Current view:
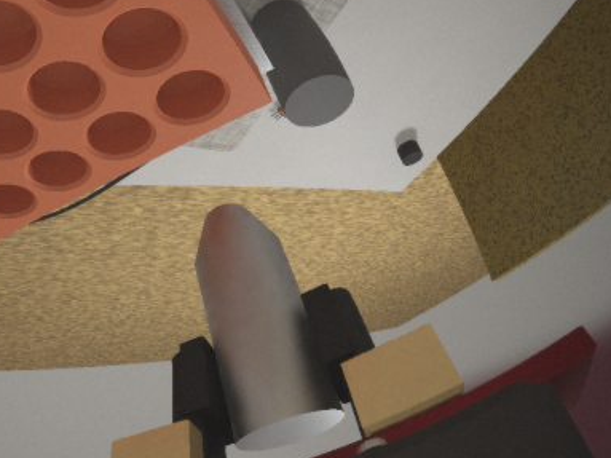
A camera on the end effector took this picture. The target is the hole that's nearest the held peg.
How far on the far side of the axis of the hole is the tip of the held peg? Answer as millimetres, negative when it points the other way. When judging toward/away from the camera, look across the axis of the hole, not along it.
-11.5
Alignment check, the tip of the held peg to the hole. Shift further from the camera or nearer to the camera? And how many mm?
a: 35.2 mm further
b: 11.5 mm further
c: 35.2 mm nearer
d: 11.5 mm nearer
b
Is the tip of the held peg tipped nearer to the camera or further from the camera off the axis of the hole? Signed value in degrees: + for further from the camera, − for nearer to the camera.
14
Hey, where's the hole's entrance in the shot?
(191, 99)
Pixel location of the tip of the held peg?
(226, 219)
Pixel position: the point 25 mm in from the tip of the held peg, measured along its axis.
(247, 284)
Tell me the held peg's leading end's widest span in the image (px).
46
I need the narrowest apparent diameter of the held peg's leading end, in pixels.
30
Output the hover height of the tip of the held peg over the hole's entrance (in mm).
64.0
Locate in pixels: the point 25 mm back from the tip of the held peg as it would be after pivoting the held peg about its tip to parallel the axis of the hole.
(244, 294)
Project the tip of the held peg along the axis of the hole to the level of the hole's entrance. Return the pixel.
(189, 79)
